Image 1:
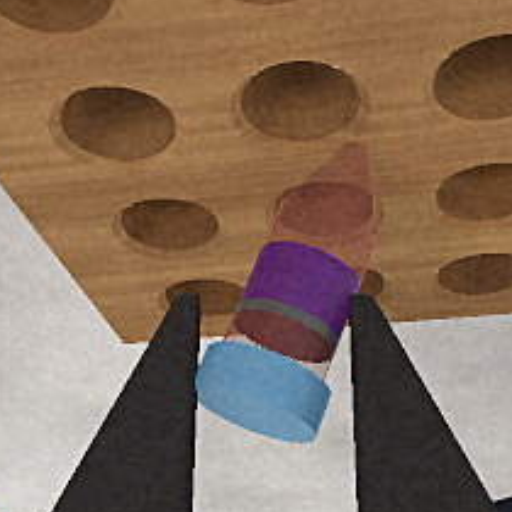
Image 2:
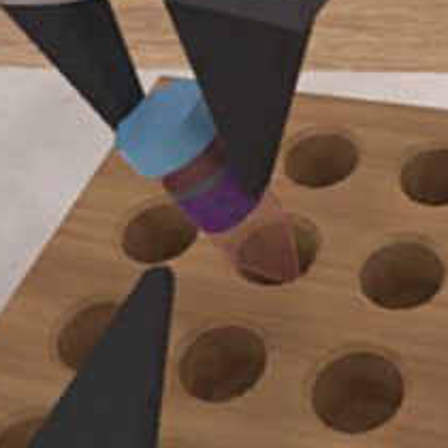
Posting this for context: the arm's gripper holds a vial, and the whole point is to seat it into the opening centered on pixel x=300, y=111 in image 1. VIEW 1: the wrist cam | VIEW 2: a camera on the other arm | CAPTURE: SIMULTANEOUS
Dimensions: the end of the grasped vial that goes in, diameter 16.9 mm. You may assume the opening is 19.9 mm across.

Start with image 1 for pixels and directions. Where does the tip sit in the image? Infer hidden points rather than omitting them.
(357, 149)
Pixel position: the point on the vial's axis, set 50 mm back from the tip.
(252, 414)
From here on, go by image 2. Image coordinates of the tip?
(291, 276)
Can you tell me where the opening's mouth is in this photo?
(274, 248)
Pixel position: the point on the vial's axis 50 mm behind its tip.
(156, 114)
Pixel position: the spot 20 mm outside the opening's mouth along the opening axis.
(254, 191)
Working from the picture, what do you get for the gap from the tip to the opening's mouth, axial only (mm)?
3 mm
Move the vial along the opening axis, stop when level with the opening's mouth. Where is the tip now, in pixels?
(294, 282)
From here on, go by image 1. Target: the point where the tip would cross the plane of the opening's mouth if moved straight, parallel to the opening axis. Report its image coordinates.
(356, 138)
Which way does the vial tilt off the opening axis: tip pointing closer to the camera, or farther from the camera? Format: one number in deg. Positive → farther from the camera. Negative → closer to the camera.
-2.6
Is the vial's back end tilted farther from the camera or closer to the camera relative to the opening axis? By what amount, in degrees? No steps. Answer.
farther, 2.6°
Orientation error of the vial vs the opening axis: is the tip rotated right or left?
right
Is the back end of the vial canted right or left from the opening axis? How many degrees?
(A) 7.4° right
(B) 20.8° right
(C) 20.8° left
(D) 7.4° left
C
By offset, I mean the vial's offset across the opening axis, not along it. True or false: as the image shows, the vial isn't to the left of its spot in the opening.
True
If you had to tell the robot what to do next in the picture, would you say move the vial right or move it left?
I'd say move it left.
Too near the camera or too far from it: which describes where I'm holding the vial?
Too far from it.
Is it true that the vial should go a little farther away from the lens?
No
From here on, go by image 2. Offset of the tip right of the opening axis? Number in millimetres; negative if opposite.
2
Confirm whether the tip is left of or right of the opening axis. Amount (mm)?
right, 2 mm
